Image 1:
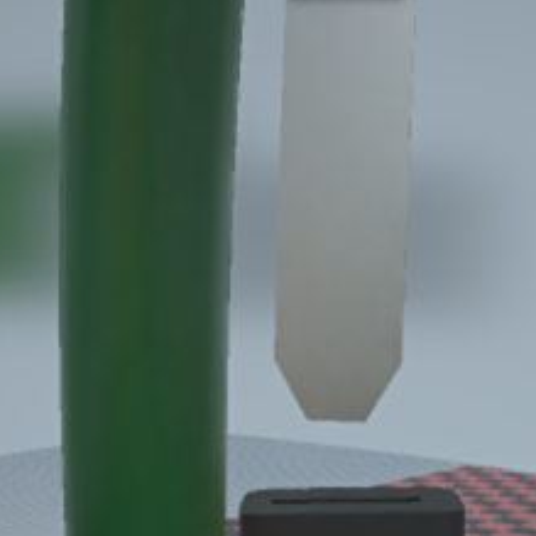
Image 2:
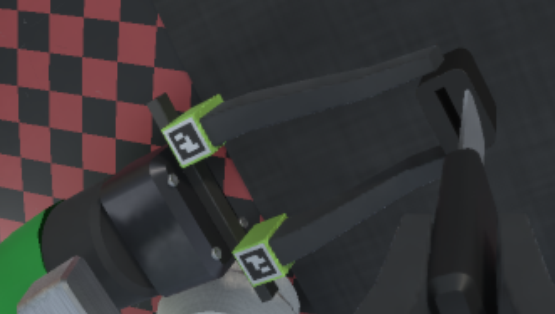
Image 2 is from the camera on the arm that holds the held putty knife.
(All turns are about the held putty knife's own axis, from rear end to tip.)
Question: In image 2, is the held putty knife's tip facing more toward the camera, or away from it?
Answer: Away
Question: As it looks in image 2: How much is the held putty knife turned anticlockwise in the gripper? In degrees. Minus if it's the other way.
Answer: 16
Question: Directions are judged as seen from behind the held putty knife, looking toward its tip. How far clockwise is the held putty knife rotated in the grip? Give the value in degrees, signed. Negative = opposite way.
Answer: -16
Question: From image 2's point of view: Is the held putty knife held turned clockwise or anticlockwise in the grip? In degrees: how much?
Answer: Anticlockwise, 16°
